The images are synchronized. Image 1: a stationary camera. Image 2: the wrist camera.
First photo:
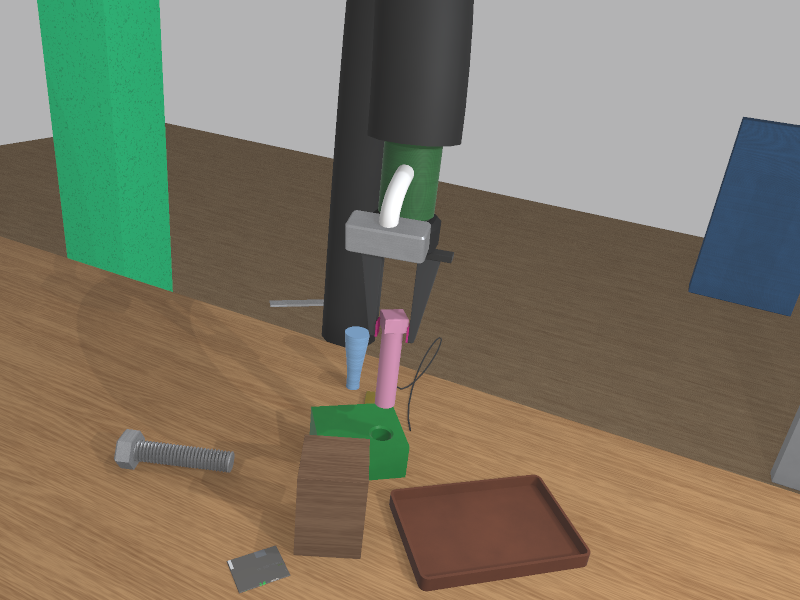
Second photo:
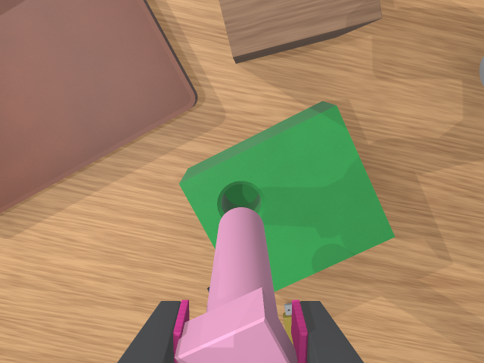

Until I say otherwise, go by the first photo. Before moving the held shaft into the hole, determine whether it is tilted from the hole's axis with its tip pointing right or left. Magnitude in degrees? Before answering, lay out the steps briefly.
Tip at [384, 402]
50 mm back along its center line: [389, 356]
If it were straight, that would be at [389, 357]
The difference has a component of 0.1 px left
At about 1.09 px/mm, that's 0.1 / 1.09 = 0.1 mm
Its rear end leans asin(0.1 / 50) = 0° that way
=> 0°
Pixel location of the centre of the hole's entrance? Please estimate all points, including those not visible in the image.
[381, 433]
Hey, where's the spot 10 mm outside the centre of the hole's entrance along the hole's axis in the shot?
[382, 424]
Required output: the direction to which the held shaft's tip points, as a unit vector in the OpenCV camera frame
[-0.10, 0.90, 0.42]
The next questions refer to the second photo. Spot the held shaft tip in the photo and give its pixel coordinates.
[241, 229]
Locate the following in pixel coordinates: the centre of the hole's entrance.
[241, 204]
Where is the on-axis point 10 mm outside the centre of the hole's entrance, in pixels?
[241, 210]
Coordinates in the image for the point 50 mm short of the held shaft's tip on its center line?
[241, 283]
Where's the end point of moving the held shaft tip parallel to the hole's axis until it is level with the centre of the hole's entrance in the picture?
[241, 205]
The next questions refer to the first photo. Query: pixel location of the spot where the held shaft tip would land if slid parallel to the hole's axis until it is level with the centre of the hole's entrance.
[381, 432]
